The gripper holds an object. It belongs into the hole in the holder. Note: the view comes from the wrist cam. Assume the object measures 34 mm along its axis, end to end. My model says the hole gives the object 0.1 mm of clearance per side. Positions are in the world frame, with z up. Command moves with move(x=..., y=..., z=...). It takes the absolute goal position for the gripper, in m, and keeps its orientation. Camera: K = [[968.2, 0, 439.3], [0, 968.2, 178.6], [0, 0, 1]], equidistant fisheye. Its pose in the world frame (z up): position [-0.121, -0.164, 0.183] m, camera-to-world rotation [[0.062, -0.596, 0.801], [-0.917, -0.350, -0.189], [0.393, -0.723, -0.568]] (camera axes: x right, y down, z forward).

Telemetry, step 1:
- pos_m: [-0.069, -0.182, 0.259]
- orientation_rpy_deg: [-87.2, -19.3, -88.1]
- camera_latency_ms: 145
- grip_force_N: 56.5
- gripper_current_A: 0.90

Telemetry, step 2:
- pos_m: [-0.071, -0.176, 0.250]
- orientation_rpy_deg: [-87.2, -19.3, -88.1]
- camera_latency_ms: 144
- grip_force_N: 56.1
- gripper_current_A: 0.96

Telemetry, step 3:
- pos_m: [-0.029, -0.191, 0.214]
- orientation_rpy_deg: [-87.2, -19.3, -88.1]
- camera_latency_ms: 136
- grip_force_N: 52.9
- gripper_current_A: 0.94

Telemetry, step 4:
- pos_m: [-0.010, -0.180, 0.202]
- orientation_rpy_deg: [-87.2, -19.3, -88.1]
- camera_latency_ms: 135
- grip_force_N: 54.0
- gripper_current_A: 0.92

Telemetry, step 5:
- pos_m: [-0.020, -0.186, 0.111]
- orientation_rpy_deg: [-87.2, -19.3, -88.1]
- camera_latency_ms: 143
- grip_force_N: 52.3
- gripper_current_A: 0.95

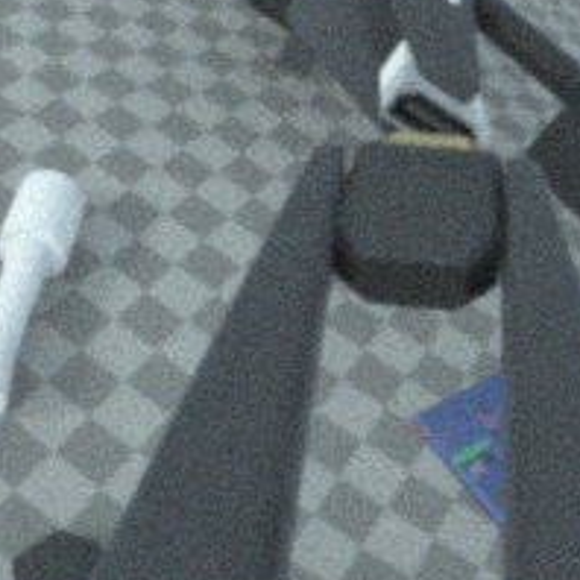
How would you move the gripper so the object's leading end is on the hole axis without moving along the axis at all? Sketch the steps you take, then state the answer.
Now at [-0.020, -0.186, 0.111]
Move by [0.000, -0.002, 0.000]
x: -0.020 + 0.000 = -0.020
y: -0.186 - 0.002 = -0.188
z: 0.111 + 0.000 = 0.111
=> move(x=-0.020, y=-0.188, z=0.111)

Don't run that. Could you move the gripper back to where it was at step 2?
move(x=-0.071, y=-0.176, z=0.250)
